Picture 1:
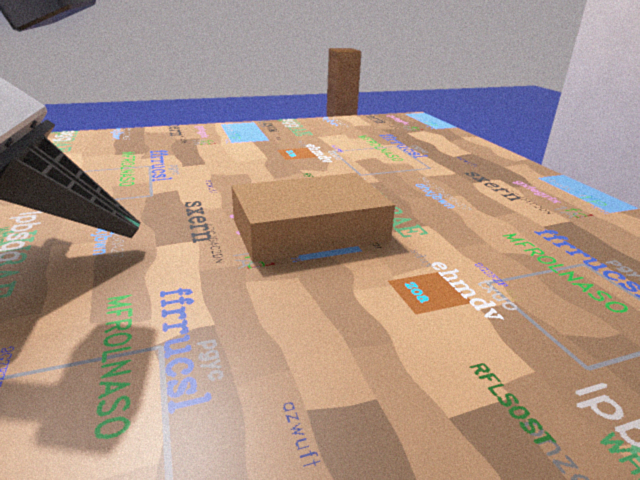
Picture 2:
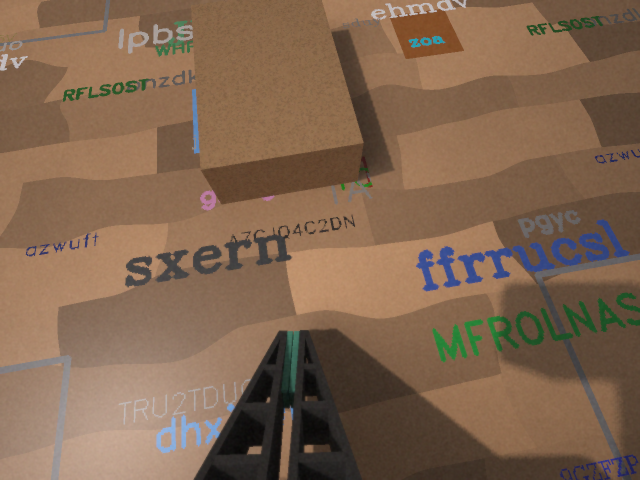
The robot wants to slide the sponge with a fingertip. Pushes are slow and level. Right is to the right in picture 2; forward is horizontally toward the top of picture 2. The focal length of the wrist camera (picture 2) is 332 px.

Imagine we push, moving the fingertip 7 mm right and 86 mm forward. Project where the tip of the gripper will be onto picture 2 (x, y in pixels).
(315, 129)

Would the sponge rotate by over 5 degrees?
Yes.

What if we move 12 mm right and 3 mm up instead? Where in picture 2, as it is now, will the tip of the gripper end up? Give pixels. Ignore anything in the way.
(330, 337)

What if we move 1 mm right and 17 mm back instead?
(297, 395)

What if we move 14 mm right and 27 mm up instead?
(341, 326)
